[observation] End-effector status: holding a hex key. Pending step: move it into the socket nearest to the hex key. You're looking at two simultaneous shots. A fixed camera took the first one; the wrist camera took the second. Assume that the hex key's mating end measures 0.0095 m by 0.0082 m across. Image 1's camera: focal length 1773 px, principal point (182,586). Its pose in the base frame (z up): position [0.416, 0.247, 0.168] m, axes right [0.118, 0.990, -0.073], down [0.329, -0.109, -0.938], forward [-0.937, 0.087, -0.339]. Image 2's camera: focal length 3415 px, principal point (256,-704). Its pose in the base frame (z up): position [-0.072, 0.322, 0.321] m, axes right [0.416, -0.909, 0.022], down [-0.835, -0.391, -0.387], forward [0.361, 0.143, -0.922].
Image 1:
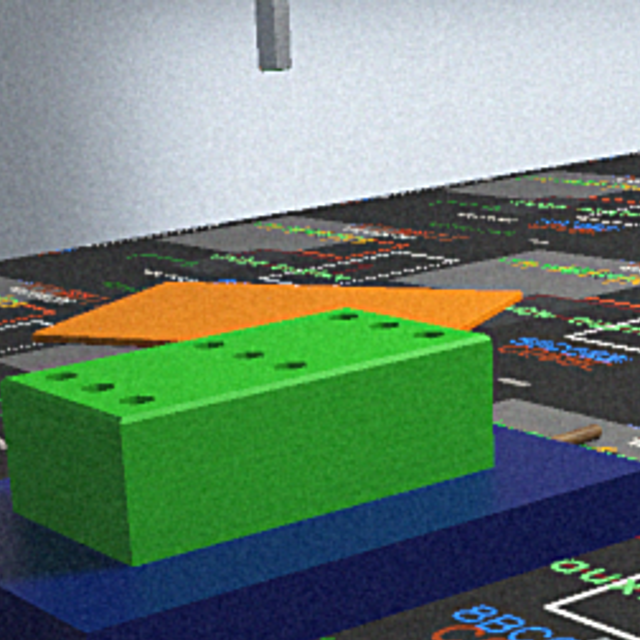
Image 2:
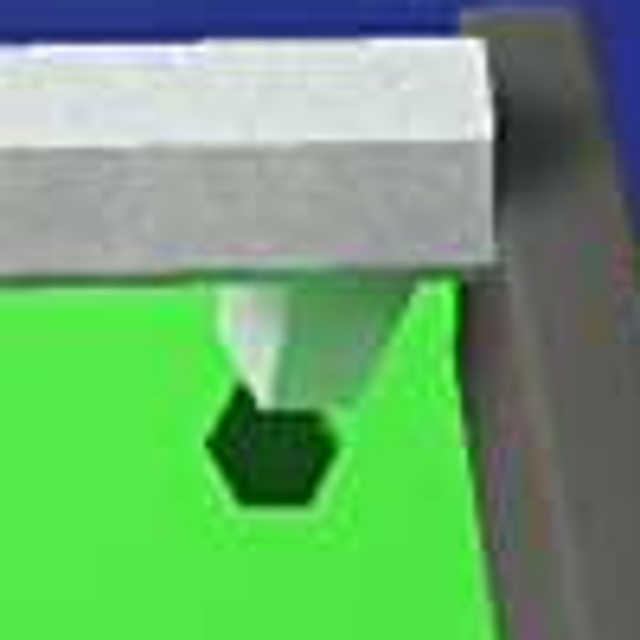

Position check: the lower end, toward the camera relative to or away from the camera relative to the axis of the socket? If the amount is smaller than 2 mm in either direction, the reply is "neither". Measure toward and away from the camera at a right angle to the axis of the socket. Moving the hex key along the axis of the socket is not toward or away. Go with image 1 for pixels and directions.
neither
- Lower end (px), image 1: (275,70)
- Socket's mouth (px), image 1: (290,365)
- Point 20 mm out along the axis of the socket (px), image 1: (286,292)
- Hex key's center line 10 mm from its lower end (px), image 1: (273,29)
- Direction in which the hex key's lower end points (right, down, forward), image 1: [0.07, 0.94, 0.34]
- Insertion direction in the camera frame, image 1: [0.07, 0.94, 0.34]
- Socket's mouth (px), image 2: (273,443)
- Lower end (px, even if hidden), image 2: (307,328)
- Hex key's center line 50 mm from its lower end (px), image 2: (352,179)
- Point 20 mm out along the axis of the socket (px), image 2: (281,420)
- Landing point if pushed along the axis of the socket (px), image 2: (270,443)
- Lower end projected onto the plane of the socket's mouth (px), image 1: (290,365)
